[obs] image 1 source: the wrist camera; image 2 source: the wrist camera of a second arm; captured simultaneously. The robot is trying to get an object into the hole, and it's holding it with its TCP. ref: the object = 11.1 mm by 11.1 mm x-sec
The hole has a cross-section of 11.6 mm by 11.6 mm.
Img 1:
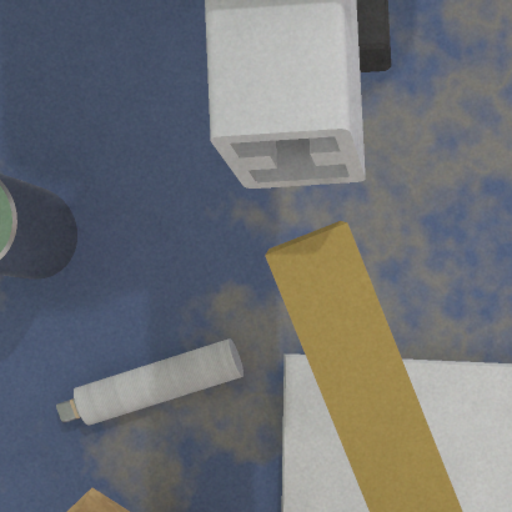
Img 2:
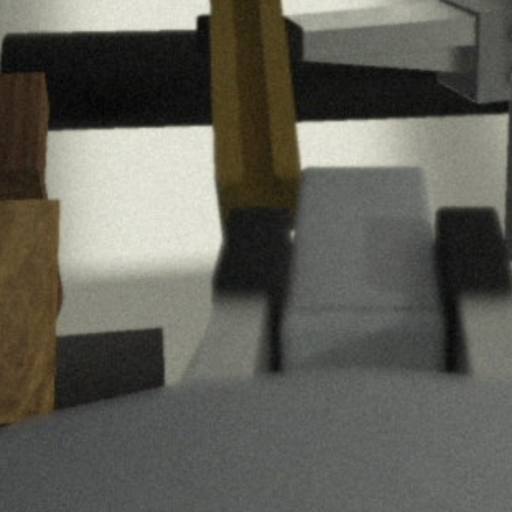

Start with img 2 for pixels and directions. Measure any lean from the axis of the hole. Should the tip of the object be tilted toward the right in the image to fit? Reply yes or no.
no
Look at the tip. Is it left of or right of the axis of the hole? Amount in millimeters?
left, 13.0 mm
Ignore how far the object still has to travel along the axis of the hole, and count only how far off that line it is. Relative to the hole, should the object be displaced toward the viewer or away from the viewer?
Toward the viewer
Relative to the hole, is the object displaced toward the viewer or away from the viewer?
Away from the viewer
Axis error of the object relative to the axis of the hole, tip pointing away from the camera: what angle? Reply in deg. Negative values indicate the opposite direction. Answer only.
+18
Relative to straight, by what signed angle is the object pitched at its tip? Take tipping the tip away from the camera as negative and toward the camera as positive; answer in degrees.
-18°
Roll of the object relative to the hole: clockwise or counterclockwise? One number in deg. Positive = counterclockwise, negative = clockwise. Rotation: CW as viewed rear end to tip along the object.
-2
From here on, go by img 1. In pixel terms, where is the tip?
(309, 241)
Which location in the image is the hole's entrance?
(293, 161)
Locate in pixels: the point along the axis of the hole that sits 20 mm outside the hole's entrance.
(301, 331)
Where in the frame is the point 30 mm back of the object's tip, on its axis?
(395, 453)
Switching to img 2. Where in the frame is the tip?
(261, 208)
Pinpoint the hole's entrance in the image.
(363, 222)
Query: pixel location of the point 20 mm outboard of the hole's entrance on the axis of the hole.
(363, 155)
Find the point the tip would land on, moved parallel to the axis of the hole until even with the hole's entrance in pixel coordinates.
(257, 228)
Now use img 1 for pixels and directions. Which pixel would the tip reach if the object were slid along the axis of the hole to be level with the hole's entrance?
(307, 201)
